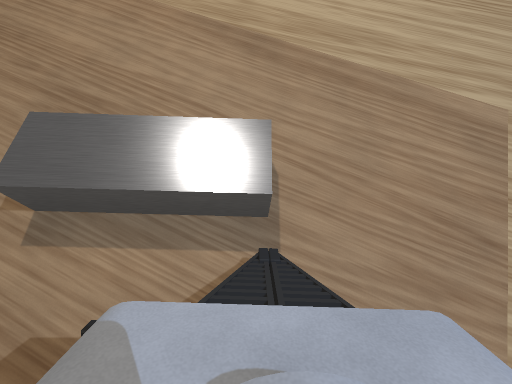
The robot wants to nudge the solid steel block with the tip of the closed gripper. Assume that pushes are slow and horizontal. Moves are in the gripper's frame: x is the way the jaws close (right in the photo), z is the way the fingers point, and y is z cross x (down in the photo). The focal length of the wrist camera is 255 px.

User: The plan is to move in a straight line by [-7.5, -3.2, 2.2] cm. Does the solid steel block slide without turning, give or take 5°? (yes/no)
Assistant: yes
